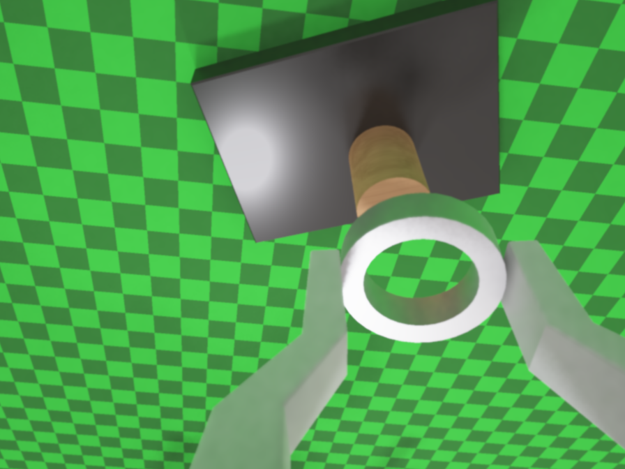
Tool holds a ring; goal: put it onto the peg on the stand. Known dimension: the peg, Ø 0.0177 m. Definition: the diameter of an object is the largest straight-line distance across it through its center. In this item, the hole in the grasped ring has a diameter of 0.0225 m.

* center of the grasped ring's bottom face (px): (417, 257)
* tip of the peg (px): (394, 208)
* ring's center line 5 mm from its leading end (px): (418, 272)
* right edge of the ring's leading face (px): (497, 243)
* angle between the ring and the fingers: 9 degrees
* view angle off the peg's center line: 39 degrees
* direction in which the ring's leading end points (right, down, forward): [0.15, -0.59, 0.80]
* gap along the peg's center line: 17.6 mm
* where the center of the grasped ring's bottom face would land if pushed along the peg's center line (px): (403, 207)

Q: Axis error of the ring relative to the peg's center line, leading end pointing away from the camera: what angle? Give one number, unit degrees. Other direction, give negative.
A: 7

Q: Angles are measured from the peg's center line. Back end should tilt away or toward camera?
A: away
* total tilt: 9 degrees
